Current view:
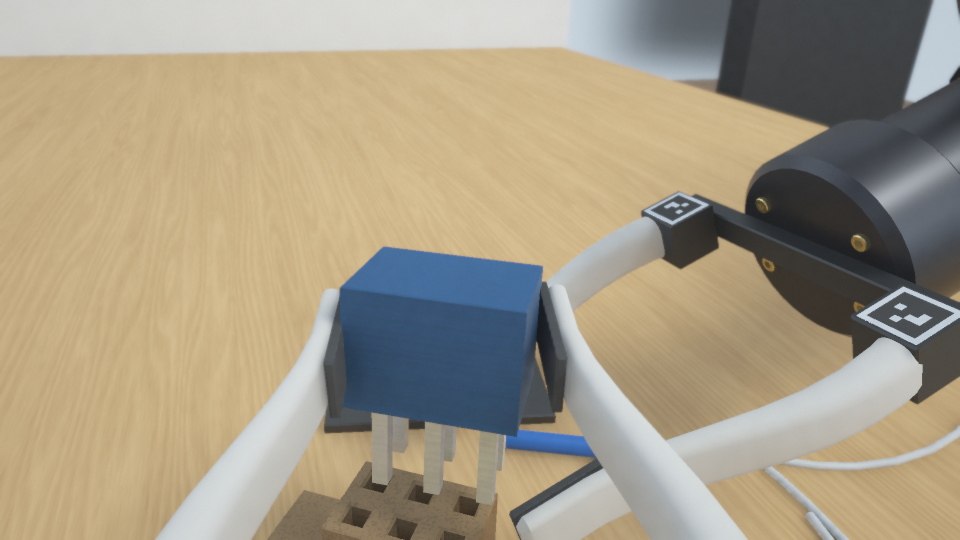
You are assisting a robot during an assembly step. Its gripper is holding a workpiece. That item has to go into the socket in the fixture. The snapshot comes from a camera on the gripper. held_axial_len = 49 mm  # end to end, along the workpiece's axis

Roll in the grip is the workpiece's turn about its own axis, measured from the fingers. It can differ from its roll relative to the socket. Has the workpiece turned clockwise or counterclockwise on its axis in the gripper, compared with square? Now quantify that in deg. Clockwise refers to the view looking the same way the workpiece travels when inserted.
Clockwise, 15 degrees

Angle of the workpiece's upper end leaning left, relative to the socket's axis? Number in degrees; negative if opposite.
-1

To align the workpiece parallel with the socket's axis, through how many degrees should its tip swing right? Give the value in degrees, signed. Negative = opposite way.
+1

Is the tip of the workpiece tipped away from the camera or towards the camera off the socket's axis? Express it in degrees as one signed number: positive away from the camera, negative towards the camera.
-4

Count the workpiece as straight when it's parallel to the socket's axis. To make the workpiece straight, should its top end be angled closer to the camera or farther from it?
It should be angled closer to the camera.

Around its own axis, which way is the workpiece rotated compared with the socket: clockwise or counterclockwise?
Counterclockwise

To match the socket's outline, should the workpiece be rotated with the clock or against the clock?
with

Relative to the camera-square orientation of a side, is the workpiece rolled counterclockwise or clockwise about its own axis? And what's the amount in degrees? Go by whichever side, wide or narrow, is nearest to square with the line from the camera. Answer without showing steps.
Clockwise, 14 degrees

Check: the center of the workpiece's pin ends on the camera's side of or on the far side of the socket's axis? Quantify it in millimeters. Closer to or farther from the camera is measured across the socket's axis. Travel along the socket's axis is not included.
Camera's side, 2 mm

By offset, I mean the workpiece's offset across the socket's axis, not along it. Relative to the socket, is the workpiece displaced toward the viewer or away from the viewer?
Toward the viewer

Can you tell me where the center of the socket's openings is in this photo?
(412, 509)

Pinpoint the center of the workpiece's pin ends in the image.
(440, 471)

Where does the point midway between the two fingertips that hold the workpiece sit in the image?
(445, 308)

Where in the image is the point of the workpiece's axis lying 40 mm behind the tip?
(445, 316)

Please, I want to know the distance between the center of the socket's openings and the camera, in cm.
17.7 cm

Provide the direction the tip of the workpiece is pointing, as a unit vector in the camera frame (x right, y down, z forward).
[-0.05, 0.93, 0.36]

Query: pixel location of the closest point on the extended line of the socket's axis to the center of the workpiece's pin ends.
(412, 465)

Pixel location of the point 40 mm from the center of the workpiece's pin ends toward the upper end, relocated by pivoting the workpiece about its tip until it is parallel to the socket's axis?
(441, 322)

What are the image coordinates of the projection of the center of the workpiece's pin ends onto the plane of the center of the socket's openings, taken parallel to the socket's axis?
(439, 515)

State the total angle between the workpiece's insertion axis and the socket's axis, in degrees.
4 degrees
